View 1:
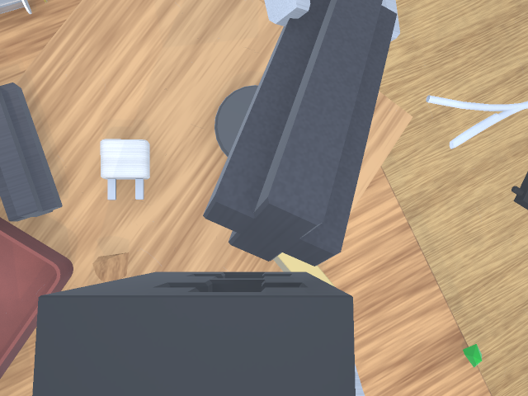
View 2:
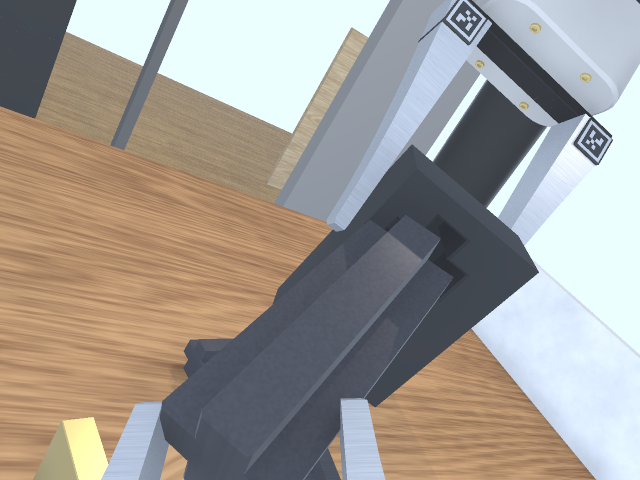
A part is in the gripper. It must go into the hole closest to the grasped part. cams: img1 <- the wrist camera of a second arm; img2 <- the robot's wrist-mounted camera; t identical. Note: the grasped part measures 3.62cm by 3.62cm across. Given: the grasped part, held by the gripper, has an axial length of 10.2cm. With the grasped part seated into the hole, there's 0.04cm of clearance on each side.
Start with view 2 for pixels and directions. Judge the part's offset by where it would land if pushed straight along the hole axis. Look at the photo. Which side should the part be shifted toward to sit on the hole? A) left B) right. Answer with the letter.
B
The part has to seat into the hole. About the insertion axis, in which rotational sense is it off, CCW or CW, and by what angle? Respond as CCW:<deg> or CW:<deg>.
CCW:16.5
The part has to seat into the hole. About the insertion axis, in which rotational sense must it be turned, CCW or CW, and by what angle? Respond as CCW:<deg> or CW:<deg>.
CW:16.5
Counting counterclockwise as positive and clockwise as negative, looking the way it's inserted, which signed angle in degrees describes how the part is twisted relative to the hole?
16.5°
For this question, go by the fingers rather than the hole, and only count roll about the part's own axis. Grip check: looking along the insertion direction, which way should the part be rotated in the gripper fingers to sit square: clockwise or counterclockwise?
Counterclockwise
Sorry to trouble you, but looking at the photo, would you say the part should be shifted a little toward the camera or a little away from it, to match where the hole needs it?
away
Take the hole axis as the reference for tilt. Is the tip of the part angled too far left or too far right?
Too far right
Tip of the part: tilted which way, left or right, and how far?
28.3° to the right
